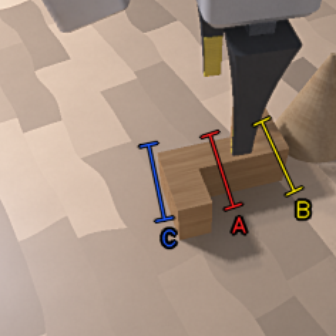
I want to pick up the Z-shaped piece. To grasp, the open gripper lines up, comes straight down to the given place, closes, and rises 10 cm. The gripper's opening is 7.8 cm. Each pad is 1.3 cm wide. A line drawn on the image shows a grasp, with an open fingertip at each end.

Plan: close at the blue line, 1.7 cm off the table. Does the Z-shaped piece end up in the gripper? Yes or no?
No
